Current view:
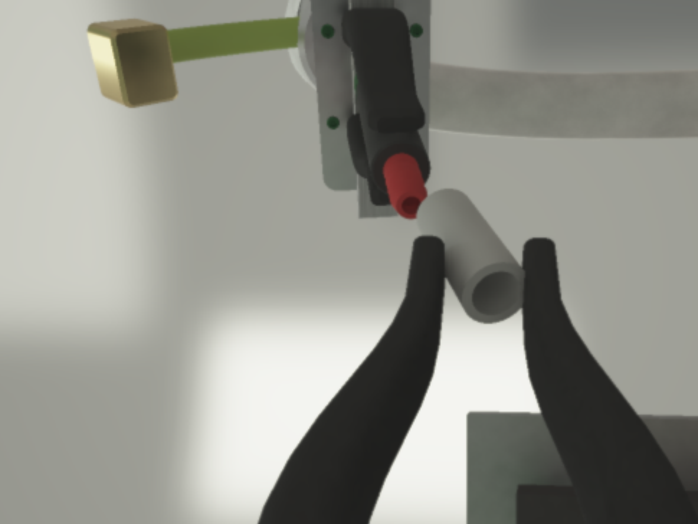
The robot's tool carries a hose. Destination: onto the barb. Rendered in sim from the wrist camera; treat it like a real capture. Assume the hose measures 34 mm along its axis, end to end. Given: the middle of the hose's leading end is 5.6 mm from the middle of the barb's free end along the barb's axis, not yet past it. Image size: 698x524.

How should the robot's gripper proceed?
Swing the hose's back end 6.5 deg to the left and 2.7 deg toward the viewer, pivoting on its leading end. Move the hose 6.6 mm to the left and 2.4 mm toward the viewer. Then push it straight on.
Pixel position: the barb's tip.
(411, 205)
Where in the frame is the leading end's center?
(444, 215)
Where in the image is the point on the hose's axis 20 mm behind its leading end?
(472, 257)
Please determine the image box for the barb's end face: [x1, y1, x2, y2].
[396, 191, 426, 219]
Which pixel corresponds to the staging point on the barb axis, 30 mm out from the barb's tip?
(430, 269)
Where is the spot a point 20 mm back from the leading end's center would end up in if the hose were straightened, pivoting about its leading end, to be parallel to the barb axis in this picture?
(460, 257)
